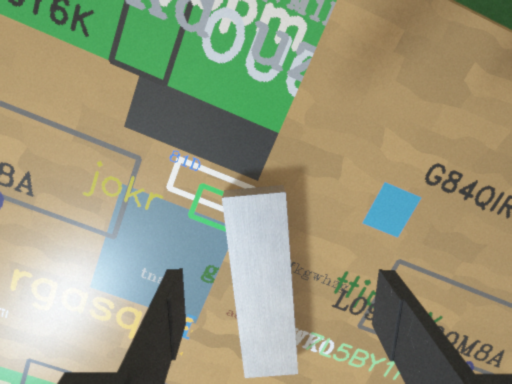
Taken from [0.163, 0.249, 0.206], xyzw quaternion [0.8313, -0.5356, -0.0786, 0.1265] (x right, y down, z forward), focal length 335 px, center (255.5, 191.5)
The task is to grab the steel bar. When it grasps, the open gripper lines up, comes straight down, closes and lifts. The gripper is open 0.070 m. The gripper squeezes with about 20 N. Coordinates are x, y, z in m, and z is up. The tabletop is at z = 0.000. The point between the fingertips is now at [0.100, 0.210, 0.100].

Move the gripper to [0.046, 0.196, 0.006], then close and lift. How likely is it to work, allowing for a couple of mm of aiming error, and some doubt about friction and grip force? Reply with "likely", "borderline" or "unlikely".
likely

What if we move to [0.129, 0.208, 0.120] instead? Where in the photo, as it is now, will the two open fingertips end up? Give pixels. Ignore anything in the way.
[212, 261] and [453, 262]

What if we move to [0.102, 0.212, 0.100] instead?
[182, 292] and [373, 293]

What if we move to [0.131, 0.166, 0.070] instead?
[316, 237] and [474, 238]
